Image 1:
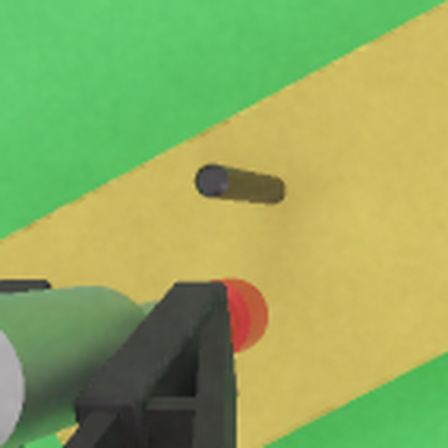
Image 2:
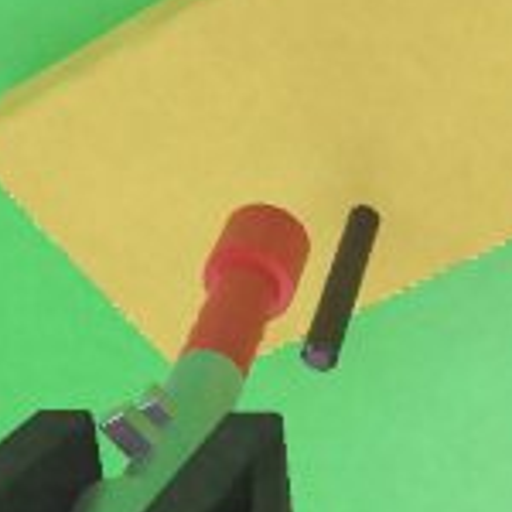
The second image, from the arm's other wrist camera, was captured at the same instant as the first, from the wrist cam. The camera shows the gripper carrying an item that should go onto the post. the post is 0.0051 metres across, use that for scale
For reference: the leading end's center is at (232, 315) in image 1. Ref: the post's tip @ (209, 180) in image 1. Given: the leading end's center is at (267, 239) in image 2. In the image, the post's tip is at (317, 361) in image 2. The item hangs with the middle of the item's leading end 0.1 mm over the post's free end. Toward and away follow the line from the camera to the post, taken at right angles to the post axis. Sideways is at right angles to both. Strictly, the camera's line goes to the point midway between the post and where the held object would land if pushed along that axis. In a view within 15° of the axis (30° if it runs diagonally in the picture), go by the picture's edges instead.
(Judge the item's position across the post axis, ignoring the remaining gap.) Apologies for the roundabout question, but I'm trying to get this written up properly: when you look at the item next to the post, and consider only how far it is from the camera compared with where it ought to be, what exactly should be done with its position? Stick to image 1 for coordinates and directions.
Move it farther from the camera
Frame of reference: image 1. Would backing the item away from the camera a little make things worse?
No
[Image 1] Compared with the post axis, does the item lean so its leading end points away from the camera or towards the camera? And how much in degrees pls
0.0°
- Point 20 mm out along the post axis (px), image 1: (164, 173)
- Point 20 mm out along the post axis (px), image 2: (286, 457)
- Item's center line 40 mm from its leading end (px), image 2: (179, 445)
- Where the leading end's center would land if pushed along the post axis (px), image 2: (268, 238)
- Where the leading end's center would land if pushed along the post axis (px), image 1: (232, 315)
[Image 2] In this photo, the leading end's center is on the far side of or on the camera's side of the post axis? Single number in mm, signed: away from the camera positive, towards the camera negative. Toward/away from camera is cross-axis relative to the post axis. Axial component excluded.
-16.3
